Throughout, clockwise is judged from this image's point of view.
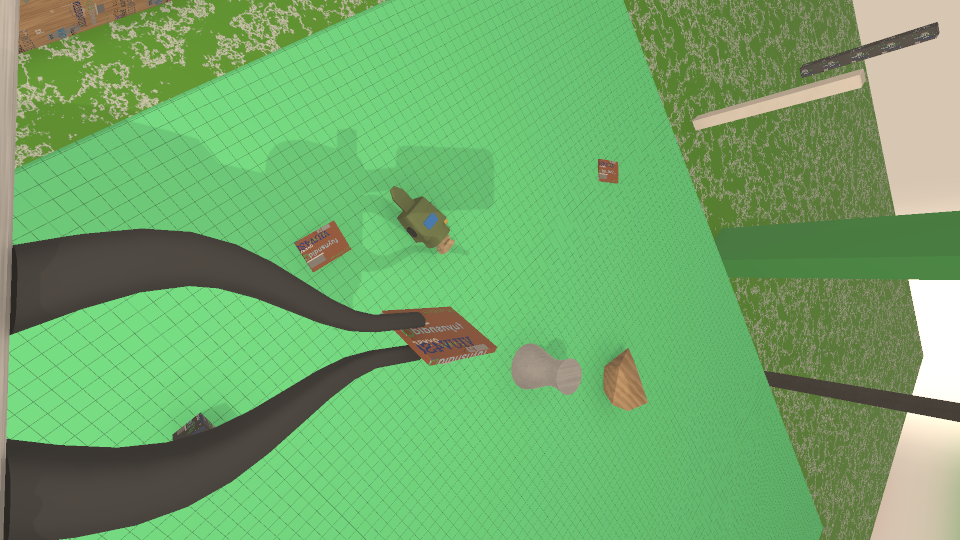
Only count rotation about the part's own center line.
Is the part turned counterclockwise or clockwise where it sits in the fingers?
Clockwise
